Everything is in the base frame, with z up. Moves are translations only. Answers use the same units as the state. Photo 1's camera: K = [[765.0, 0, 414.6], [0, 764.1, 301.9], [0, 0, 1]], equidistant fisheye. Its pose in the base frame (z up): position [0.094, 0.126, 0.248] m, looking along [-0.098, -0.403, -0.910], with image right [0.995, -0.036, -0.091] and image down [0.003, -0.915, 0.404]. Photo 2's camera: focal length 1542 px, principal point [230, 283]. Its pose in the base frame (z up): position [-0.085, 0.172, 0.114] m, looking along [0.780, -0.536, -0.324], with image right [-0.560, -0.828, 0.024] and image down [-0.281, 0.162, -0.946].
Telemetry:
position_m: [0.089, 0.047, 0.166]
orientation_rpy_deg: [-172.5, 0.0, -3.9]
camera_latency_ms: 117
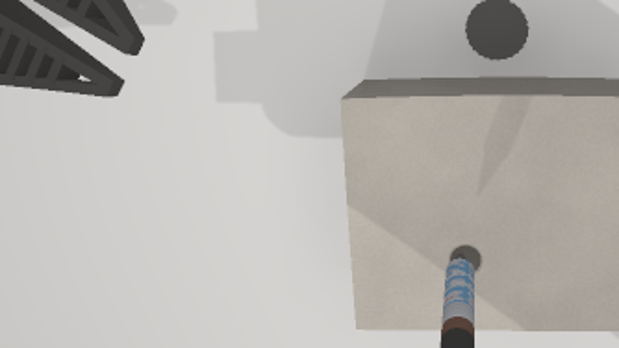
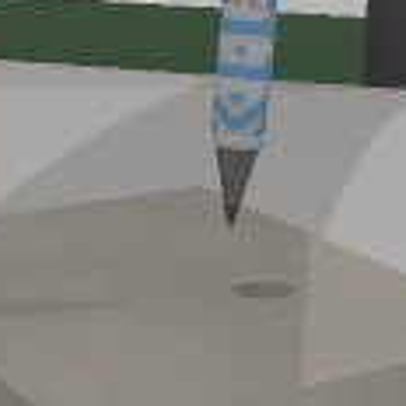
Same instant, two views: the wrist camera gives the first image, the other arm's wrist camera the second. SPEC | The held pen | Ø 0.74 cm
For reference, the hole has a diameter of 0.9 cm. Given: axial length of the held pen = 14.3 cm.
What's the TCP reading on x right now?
0.089 m
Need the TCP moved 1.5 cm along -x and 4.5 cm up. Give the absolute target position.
[0.074, 0.047, 0.211]
